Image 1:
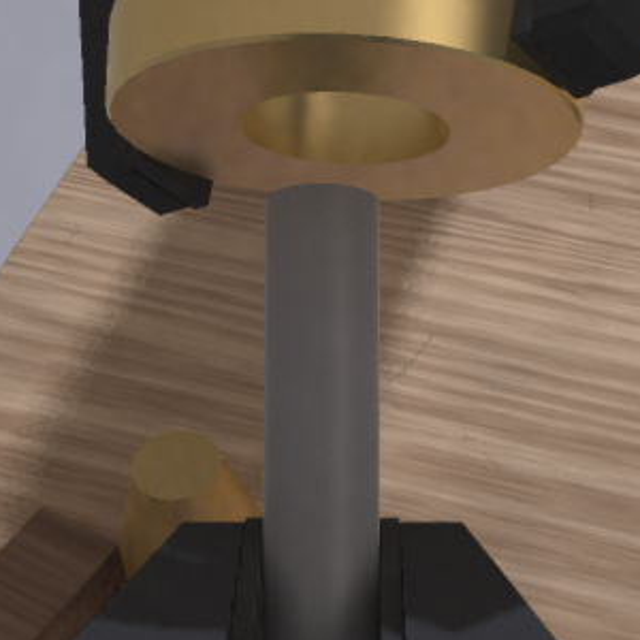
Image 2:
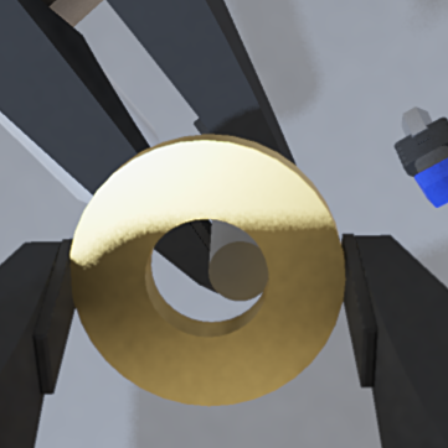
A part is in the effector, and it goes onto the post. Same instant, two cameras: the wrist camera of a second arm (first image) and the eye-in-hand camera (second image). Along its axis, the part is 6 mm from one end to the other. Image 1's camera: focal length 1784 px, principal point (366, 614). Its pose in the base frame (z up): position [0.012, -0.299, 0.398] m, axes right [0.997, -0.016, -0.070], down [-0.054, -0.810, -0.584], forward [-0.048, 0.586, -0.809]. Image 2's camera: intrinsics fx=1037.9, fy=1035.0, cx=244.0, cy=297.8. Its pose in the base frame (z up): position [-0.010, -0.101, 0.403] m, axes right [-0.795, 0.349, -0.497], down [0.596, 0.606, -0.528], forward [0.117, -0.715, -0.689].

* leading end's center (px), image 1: (344, 130)
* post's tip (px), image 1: (322, 202)
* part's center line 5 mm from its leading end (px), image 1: (347, 60)
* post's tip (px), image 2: (239, 271)
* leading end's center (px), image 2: (210, 265)
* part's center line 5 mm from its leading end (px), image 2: (207, 276)
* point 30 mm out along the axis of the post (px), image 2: (242, 348)
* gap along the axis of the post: 3.9 mm
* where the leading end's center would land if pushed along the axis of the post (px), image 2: (211, 257)
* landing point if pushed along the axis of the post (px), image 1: (344, 184)
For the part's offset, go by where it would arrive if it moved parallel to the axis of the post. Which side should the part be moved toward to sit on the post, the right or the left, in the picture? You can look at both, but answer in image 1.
left
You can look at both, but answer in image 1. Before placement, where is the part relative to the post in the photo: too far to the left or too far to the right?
It's too far to the right.
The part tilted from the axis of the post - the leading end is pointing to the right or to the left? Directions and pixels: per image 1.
left
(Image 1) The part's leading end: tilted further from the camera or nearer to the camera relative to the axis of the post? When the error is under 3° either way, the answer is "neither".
neither
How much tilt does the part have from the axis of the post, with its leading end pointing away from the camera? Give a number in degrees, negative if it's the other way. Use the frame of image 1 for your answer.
2
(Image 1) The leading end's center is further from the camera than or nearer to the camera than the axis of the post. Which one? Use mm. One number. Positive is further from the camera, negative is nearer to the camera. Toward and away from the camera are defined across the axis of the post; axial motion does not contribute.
-3.9
